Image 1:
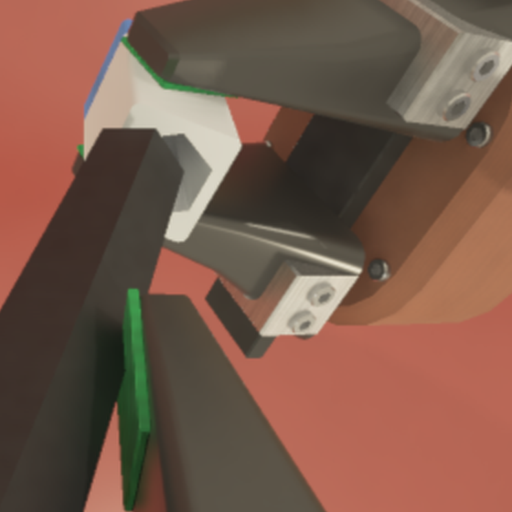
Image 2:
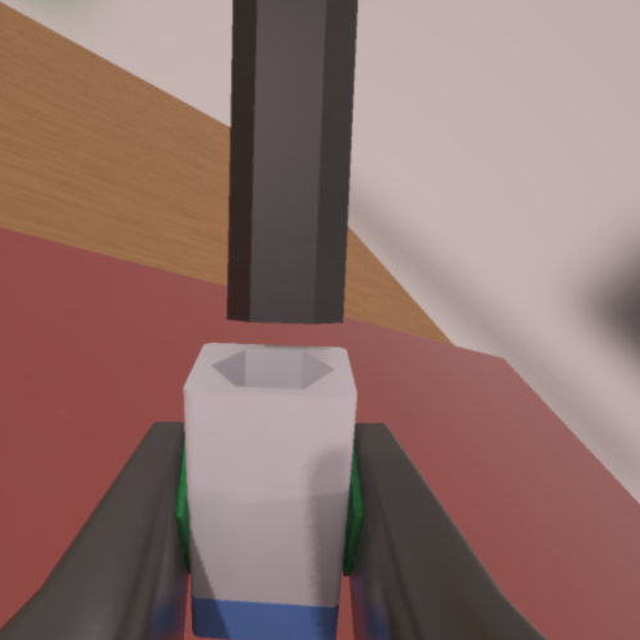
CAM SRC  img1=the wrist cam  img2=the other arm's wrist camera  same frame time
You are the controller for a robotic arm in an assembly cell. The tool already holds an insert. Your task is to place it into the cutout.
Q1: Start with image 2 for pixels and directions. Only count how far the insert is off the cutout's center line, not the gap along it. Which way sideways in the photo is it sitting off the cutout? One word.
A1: right
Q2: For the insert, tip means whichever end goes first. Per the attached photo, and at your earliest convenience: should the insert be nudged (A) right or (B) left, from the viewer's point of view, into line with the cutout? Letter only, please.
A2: B
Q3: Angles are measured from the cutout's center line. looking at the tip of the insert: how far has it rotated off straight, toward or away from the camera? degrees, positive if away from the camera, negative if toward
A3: -13.7°
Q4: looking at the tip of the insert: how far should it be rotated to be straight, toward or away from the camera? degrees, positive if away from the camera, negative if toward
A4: +13.7°
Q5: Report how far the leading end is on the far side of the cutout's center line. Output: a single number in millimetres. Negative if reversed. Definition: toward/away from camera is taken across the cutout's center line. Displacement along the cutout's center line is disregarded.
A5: +6.3
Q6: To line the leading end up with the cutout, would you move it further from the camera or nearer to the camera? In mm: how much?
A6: 6.3 mm nearer
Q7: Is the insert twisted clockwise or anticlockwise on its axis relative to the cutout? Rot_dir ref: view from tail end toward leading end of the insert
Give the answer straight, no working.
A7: clockwise
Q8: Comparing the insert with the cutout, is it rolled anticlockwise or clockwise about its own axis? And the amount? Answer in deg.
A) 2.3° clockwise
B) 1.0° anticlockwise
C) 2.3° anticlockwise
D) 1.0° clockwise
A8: A
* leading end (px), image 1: [131, 170]
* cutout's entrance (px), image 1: [160, 176]
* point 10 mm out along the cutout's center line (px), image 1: [165, 207]
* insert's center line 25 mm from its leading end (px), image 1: [100, 243]
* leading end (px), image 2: [284, 321]
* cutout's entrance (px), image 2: [272, 367]
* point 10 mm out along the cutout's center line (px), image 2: [273, 296]
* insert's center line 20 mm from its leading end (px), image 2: [288, 179]
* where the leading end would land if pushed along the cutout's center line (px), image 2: [283, 352]
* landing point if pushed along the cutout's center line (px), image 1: [129, 156]
